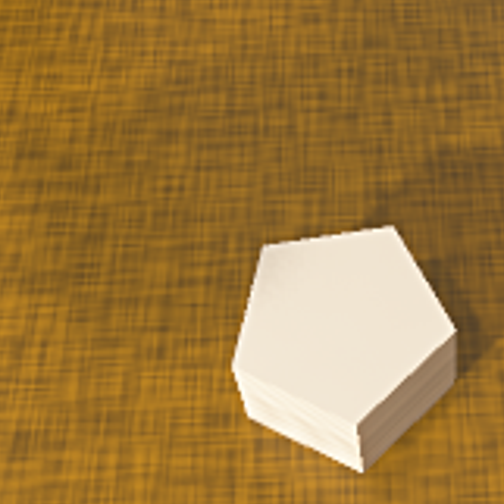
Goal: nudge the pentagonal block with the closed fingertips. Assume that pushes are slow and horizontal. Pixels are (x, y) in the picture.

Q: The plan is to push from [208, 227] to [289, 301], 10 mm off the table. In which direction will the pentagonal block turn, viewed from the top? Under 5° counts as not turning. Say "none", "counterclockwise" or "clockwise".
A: none
